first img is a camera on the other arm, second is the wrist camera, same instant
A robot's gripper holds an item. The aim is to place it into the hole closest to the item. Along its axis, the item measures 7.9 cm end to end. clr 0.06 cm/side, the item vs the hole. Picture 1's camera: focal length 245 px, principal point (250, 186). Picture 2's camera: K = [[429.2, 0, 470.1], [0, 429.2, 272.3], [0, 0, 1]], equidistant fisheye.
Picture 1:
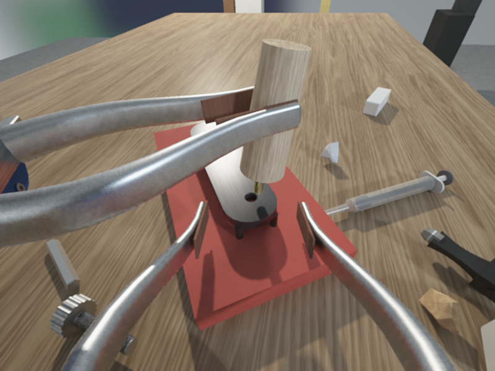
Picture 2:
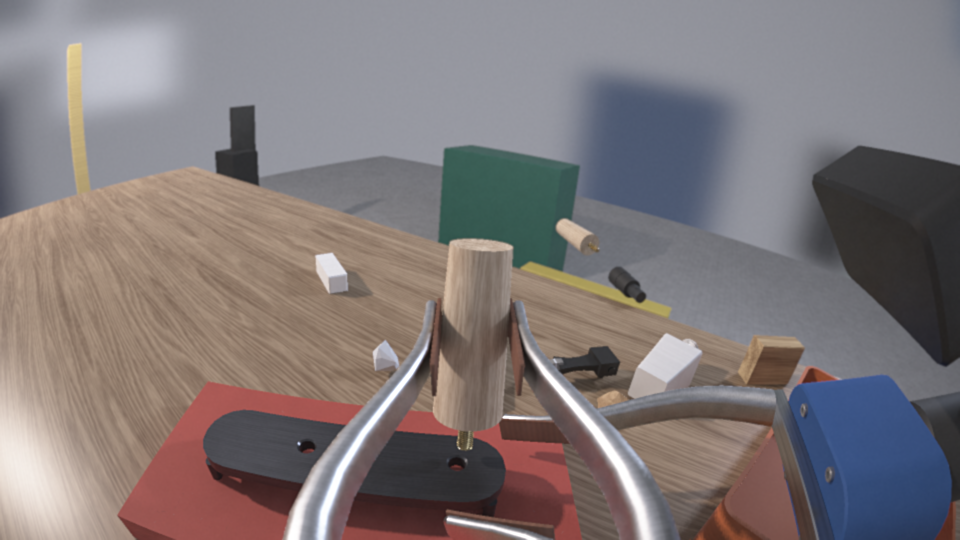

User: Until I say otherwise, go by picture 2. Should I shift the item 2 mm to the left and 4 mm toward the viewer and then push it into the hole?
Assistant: No. Tilt the item's upper end 10° toward the viewer, pivoting on its tip. Then make that move, and push it straight in.
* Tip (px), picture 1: (257, 191)
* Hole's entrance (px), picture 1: (251, 197)
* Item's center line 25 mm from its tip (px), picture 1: (264, 156)
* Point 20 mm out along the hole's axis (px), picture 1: (250, 172)
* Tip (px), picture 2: (464, 446)
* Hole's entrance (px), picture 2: (457, 462)
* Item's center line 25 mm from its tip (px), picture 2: (469, 392)
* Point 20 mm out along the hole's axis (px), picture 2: (460, 427)
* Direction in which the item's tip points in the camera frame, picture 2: [-0.07, 0.97, 0.24]
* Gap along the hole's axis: 6 mm
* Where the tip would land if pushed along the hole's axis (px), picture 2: (463, 456)
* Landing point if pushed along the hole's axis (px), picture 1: (257, 198)

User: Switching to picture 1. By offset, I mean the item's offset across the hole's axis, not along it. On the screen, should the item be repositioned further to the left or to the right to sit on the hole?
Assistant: It should be repositioned further to the left.

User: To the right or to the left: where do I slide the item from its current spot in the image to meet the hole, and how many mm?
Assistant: To the left, 4 mm
